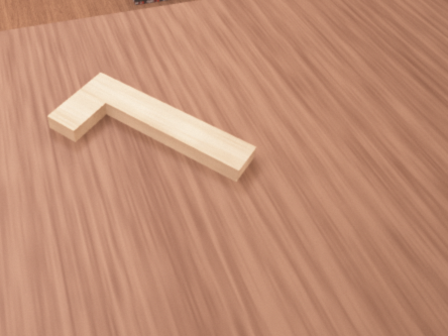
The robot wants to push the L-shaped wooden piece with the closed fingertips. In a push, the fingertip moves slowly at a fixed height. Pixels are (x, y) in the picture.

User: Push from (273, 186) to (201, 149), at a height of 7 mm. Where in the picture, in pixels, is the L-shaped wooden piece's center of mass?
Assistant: (144, 120)

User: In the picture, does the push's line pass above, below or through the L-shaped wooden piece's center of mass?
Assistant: Through it

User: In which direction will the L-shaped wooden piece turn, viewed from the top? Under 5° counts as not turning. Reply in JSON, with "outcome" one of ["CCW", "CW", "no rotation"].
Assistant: {"outcome": "no rotation"}
